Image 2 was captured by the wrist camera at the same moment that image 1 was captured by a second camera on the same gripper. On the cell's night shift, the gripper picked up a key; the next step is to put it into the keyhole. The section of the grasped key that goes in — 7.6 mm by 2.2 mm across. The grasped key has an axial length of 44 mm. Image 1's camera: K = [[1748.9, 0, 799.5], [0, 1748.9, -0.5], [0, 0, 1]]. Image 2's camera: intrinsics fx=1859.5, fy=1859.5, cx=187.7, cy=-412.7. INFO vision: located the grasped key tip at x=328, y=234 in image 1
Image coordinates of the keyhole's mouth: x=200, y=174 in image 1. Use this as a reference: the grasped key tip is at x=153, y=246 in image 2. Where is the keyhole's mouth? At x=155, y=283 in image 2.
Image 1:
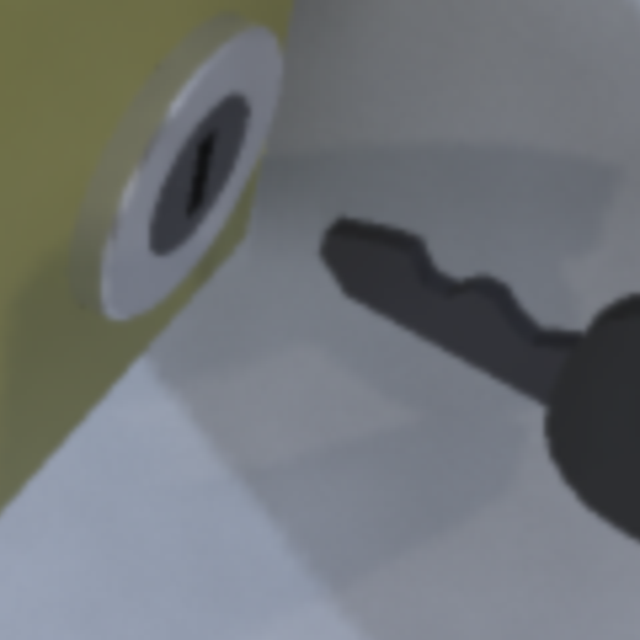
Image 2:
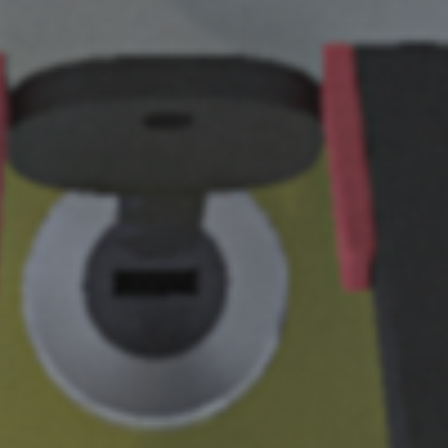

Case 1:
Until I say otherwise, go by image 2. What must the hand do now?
Tilt the key's rear end 2° left and 4° to the far side, pivoting on its tip. Then guide it straight in.
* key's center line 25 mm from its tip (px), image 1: x=616, y=393
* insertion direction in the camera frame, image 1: [-0.91, -0.40, 0.05]
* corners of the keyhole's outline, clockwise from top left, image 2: x=111, y=270, x=198, y=267, x=199, y=296, x=112, y=298
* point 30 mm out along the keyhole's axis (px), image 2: x=149, y=165
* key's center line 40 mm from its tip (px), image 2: x=168, y=93
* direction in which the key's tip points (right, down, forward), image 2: [-0.04, 0.56, 0.83]
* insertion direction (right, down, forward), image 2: [0.00, 0.61, 0.80]
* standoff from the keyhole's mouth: 11.0 mm
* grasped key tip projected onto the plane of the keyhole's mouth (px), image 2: x=155, y=285
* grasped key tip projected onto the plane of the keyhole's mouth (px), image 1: x=199, y=175

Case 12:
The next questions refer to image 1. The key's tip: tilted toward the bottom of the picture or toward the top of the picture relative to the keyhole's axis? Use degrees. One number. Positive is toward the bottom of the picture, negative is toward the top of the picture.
-4
